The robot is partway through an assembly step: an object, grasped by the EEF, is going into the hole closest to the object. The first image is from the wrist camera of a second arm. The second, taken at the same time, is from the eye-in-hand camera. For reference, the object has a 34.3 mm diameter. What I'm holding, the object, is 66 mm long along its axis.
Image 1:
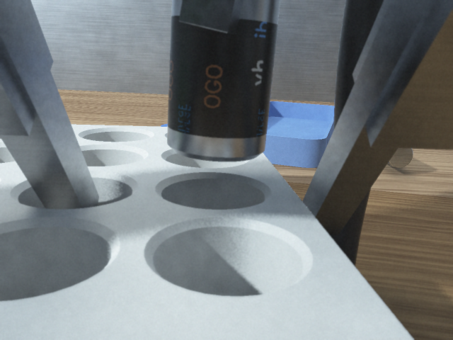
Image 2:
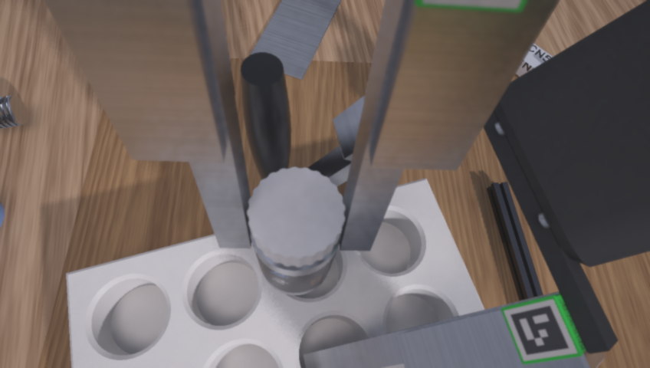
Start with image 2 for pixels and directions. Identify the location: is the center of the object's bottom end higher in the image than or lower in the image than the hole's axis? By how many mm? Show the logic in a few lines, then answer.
Bottom at (295,260), hole at (309,262)
Gap along the axis ≈ 11.7 mm
Pushed straight in, it lands at (295,265)
Its miss has a component of 2.4 px down in the image
Scale that way ≈ 1.93 px/mm
Offset = 2.4 / 1.93 = 1.2 mm
Final answer: lower, 1.2 mm
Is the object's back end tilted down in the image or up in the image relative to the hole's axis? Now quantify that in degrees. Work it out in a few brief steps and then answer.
Bottom at (295,260)
50 mm back along its center line: (296,225)
If it were straight, that would be at (296,229)
The difference has a component of 3.9 px up in the image
At about 2.6 px/mm, that's 3.9 / 2.6 = 1.5 mm
Its back end leans asin(1.5 / 50) = 2° that way, so its bottom points down in the image
Final answer: up, 2°
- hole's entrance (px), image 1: (213,188)
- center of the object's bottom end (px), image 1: (215,150)
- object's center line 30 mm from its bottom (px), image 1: (221,62)
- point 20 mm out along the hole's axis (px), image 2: (310,253)
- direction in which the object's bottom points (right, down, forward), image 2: [-0.06, 0.42, 0.91]
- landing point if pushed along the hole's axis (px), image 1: (214,181)
